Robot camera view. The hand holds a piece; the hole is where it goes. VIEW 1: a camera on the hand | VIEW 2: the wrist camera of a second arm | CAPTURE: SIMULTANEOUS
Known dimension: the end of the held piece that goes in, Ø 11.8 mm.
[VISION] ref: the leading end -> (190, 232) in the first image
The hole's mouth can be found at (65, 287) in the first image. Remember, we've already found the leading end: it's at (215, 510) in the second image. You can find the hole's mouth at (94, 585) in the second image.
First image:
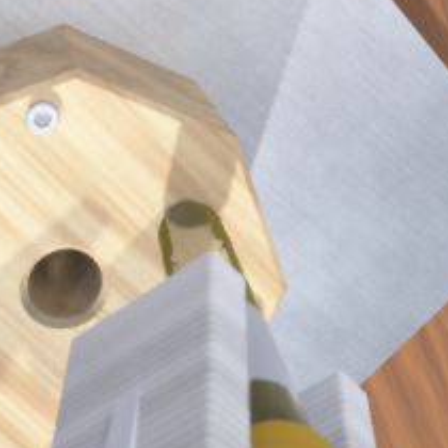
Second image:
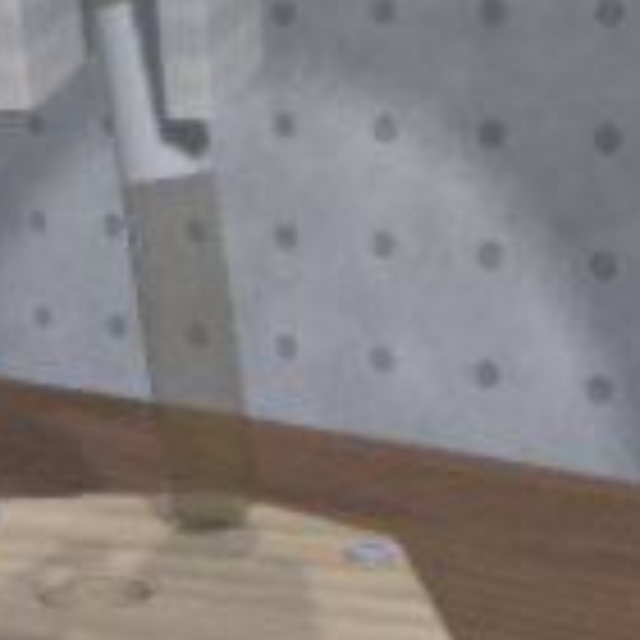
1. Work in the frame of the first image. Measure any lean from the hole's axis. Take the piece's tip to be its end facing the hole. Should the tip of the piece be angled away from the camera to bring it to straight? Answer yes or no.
no
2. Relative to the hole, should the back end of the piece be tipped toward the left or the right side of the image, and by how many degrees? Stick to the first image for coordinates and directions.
Toward the right side, 3 degrees
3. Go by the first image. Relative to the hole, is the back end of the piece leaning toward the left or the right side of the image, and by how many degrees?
Toward the left side, 3 degrees
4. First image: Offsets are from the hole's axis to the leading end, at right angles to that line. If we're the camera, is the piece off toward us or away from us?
toward us
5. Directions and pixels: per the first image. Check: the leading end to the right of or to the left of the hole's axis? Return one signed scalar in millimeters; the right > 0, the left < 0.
+24
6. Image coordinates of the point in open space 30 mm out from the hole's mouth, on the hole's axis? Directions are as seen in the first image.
(77, 384)
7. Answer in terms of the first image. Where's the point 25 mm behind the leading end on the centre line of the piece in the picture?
(207, 286)
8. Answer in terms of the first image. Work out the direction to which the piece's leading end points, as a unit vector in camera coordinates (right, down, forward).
[-0.14, -0.08, 0.99]
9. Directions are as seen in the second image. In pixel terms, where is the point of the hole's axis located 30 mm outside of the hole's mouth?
(83, 336)
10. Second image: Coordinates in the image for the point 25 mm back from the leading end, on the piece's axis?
(187, 321)
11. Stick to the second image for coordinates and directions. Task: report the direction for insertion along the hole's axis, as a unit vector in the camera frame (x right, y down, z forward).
[0.02, 0.95, 0.31]
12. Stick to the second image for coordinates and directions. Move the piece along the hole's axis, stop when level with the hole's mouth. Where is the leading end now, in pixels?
(215, 531)
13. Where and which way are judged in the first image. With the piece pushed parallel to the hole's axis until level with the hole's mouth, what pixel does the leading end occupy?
(187, 225)
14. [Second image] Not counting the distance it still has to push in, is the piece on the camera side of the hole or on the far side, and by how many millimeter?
On the far side, 18 mm.
